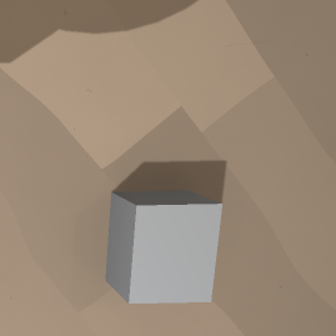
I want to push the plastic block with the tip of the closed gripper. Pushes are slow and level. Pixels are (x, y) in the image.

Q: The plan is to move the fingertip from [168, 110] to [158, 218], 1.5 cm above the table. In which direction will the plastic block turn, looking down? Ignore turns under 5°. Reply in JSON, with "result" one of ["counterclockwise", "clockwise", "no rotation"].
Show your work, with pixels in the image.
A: In the image, it goes mostly down.
The center of mass is at [159, 245].
The push's line passes through the center of mass.
Pushing down, through the center of mass, slides it with almost no turn.
Answer: {"result": "no rotation"}
